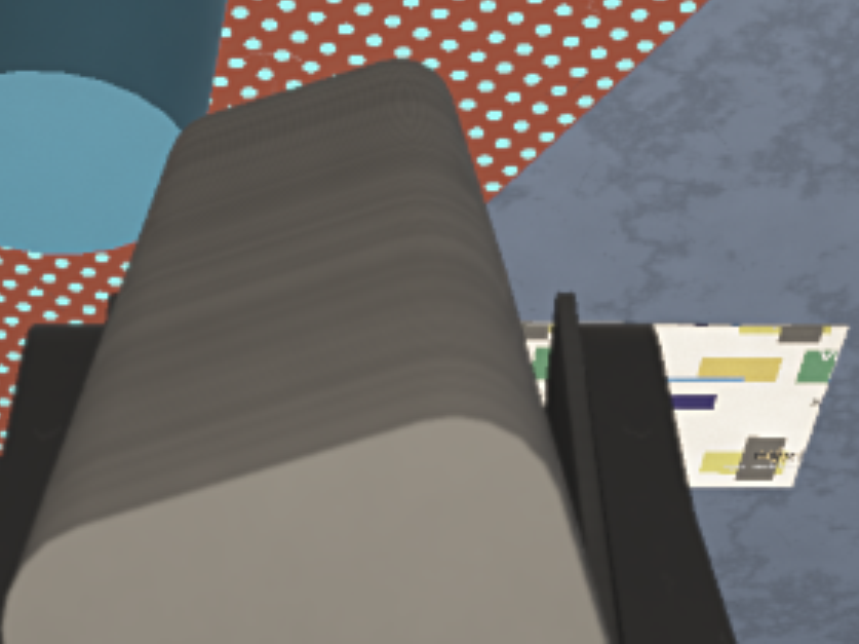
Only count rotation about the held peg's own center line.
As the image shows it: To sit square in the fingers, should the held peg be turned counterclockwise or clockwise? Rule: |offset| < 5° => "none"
Clockwise
